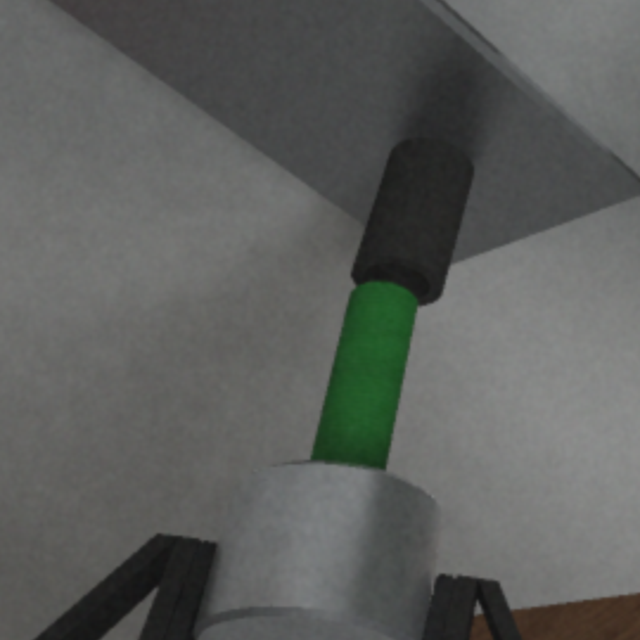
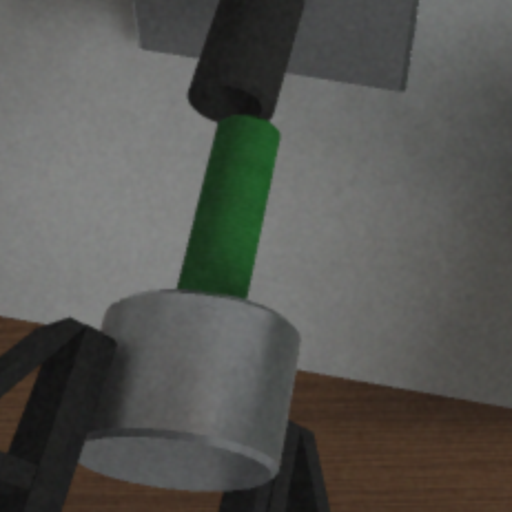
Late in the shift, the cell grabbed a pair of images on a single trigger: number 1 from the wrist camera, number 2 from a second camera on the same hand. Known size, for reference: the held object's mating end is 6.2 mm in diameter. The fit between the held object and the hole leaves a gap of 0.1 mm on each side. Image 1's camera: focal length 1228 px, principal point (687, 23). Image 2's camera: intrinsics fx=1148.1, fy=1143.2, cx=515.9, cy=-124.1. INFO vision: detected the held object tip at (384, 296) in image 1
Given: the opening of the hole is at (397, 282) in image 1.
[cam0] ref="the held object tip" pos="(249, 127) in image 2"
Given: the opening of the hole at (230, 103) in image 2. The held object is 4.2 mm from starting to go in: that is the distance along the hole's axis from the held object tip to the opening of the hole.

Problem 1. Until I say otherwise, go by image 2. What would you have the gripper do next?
Tilt the held object's tail end 3° left and 2° towards the camera, pivoting on its tip. Shift the held object 2 mm left and 4 mm away from the camera. Then guide it straight in.
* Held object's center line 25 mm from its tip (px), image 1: (323, 577)
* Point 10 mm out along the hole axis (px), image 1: (369, 376)
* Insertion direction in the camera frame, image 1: [0.09, -0.71, 0.70]
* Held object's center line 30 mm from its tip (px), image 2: (174, 459)
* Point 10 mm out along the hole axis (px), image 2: (203, 191)
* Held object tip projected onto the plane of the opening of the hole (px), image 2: (260, 91)
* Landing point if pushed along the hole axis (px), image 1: (396, 257)
